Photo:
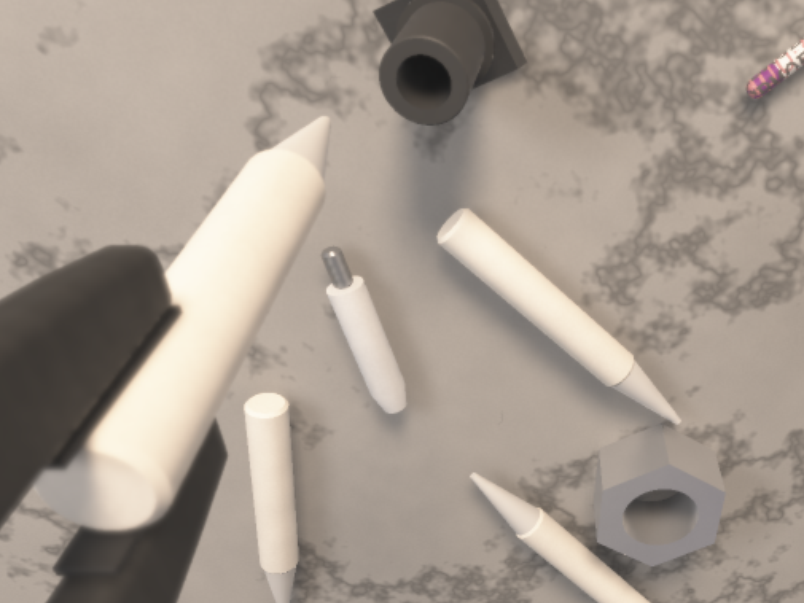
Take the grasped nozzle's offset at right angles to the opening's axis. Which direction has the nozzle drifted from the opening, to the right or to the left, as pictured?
It has drifted to the left.
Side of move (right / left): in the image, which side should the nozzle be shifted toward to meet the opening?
Right
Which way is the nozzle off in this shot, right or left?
It's off to the left.
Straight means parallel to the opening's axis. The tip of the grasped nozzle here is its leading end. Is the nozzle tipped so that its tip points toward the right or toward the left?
Its tip points toward the left.
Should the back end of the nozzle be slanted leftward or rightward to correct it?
It should be slanted leftward.
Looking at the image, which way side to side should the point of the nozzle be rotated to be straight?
Right
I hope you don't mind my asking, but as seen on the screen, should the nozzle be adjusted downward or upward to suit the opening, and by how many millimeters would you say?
Downward, 2.6 mm
